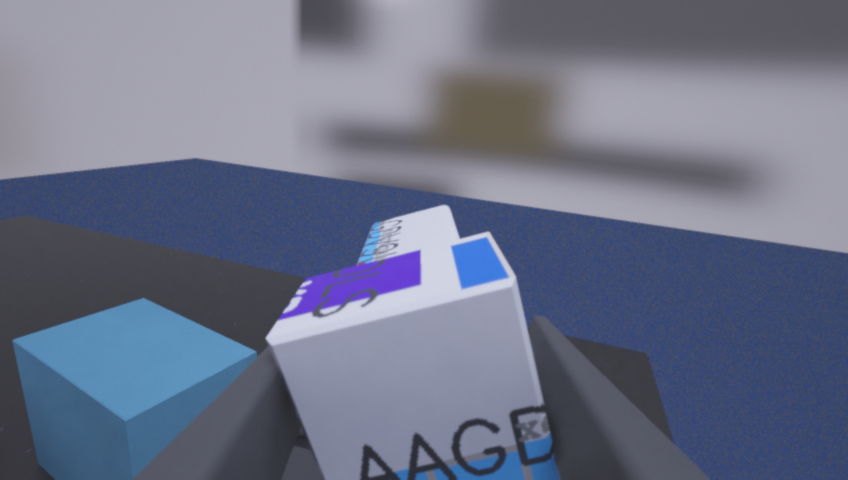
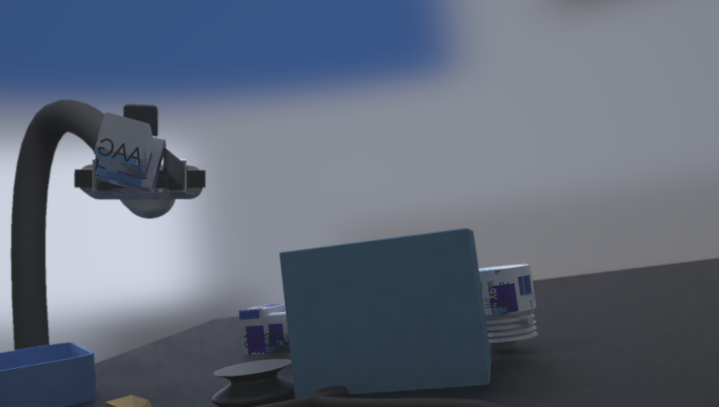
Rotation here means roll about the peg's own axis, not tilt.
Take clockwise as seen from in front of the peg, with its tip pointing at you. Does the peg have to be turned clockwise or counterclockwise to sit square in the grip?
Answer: Counterclockwise
